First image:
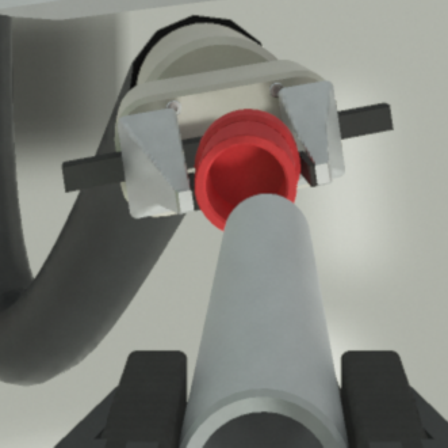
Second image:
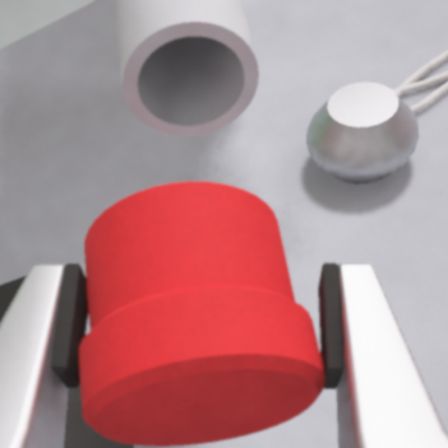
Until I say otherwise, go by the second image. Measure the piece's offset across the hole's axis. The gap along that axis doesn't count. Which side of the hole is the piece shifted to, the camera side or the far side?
The camera side, 5.0 mm.
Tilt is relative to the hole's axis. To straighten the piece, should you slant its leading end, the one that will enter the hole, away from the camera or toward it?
away
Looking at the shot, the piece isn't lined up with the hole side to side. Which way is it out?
Right
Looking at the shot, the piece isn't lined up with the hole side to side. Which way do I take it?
Left
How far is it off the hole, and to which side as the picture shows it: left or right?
4.5 mm to the right
